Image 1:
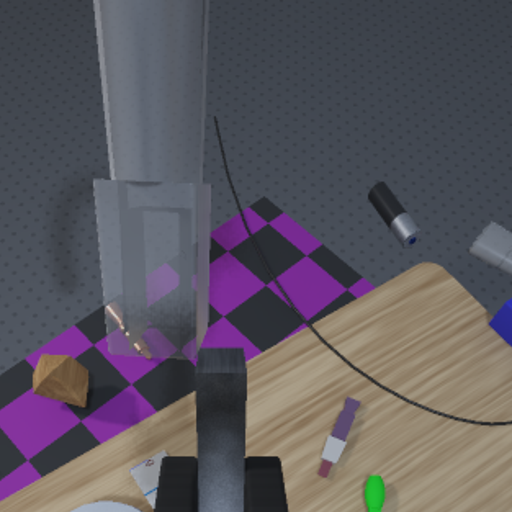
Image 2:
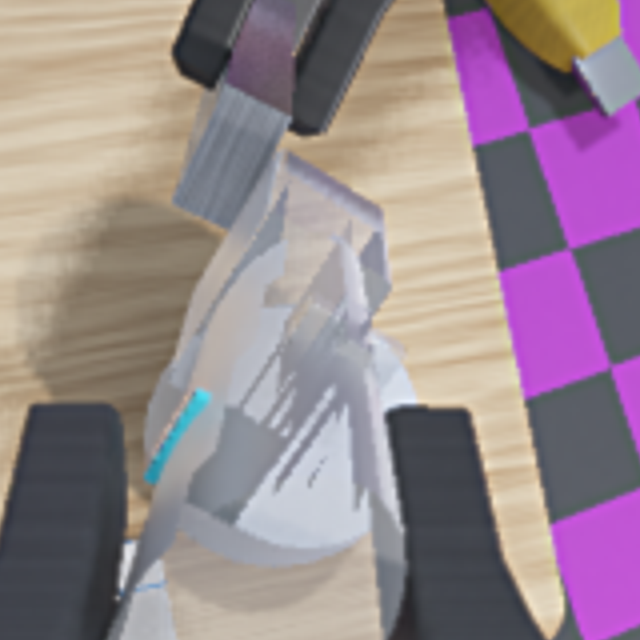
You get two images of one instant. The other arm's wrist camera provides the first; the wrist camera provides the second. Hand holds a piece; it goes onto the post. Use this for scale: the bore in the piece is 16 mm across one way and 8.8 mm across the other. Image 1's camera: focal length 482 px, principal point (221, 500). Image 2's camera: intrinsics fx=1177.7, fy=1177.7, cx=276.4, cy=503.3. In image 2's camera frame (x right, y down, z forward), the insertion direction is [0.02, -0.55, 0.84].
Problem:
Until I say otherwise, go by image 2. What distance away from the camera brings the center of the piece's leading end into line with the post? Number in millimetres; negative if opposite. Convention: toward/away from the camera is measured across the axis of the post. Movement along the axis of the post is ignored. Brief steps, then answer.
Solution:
Image 2: leading end at (286, 254), post at (230, 161)
Image 1: leading end at (162, 339), post at (221, 359)
Let g be the gap along the axis, d the offset away from image 2's camera, and s the offset to the right in image 2
s ≈ 7.8 mm
In image 2 it looks 9.5 mm out along the axis: 0.3 g + 0.95 d - 0.08 s = 9.5
In image 1 it looks 3.5 mm out along the axis: 0.96 g + 0.26 d - 0.1 s = 3.5
Solving: g = 1.7 mm, d = 10.1 mm
=> -10.1

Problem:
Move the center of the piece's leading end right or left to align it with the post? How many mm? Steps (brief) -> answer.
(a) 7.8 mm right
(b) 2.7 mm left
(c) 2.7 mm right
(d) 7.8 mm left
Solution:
Leading end at (286, 254), post at (230, 161)
Gap along the axis ≈ 1.7 mm
Pushed straight on, it lands at (286, 249)
Its miss has a component of 64.3 px right
Scale that way ≈ 8.23 px/mm
Offset = 64.3 / 8.23 = 7.8 mm
=> d

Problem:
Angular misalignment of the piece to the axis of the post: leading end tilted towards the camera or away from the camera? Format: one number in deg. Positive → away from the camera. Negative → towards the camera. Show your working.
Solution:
If it were straight, the piece would be seen about 21° from end-on
It's seen about 20° from end-on
Its tail end leans 21 - 20 = 1° towards the camera, so its leading end points away from the camera
=> 1

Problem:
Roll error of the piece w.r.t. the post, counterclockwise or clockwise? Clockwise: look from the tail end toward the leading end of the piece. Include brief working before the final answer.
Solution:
Across its leading end, its midline runs from (233, 223) to (338, 285)
Matched to the post, that would run from (231, 227) to (340, 281)
So it's rolled about 4° clockwise
=> Clockwise

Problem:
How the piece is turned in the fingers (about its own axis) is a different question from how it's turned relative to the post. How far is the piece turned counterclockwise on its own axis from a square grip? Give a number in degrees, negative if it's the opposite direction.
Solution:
-30

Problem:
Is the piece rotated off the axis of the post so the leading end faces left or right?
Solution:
Right

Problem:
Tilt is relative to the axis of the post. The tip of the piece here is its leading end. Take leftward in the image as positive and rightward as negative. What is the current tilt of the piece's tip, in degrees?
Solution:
-2°
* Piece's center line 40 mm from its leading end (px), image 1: (154, 51)
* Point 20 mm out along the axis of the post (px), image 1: (221, 229)
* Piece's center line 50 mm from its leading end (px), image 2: (264, 450)
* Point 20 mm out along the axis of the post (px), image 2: (220, 220)
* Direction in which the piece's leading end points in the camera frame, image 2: [0.05, -0.52, 0.85]
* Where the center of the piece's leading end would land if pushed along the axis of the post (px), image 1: (163, 349)
